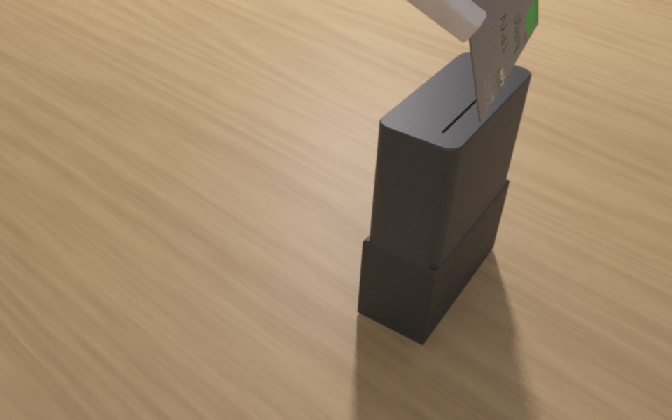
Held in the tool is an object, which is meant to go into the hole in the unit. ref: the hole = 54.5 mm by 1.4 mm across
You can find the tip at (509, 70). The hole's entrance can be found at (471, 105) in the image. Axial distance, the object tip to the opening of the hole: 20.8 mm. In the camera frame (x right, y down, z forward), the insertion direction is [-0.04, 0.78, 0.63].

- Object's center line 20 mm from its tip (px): (507, 33)
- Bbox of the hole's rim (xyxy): [441, 81, 496, 132]
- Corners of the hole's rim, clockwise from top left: (441, 131), (493, 81), (496, 82), (445, 132)
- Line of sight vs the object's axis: 43 deg
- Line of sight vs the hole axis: 62 deg
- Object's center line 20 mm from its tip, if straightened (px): (520, 22)
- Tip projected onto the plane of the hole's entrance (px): (499, 117)
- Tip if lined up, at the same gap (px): (479, 59)
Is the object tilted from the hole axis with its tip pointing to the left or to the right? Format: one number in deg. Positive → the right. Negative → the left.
+11
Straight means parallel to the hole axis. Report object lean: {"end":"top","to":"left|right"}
{"end":"top","to":"left"}
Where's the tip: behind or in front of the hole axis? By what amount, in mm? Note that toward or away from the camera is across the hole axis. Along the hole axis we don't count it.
5.8 mm in front
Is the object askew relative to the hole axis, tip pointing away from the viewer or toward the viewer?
Away
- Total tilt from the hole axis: 25 deg
